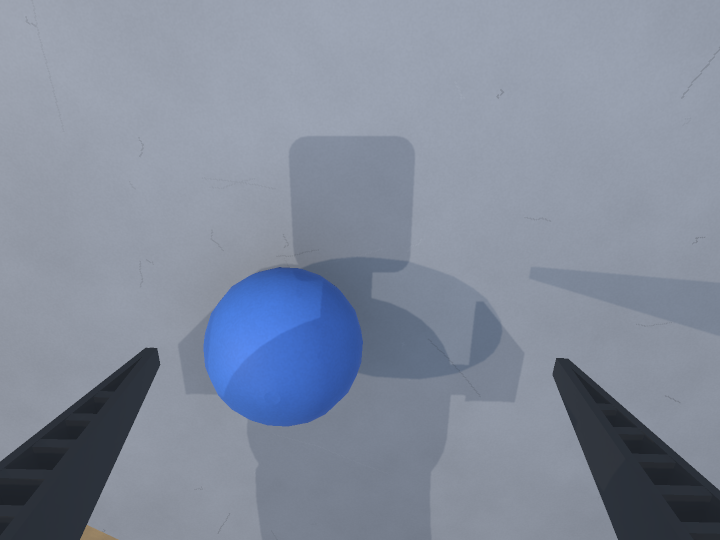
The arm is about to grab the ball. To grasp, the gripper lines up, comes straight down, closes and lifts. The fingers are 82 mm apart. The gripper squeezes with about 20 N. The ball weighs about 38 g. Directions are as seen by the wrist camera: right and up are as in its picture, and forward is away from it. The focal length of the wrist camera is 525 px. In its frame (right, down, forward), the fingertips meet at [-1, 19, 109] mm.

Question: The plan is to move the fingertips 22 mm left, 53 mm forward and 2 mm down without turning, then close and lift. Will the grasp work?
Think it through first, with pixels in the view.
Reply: Open fingertips: [152, 333] and [418, 340]
Their height above the table: 28 mm
Way in: clear.
The fingers overlap it by 21 mm from their tips.
Width at the pads: 47 mm
Once gripped, the pads press on it about 15° from head-on.
Weight: about 38 g
Center of mass: [284, 345], 6 mm horizontally from the middle of where it's gripped
The pads can hold that.
Answer: Yes

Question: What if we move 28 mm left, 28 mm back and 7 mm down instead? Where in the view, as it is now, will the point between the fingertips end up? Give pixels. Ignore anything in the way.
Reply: [172, 438]

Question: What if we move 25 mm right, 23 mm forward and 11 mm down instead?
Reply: [456, 387]

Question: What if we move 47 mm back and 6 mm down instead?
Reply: [354, 479]

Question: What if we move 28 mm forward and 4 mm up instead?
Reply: [357, 326]

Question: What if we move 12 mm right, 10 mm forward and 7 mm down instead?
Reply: [409, 384]

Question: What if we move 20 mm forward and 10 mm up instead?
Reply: [358, 305]

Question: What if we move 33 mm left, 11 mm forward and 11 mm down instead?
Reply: [214, 400]
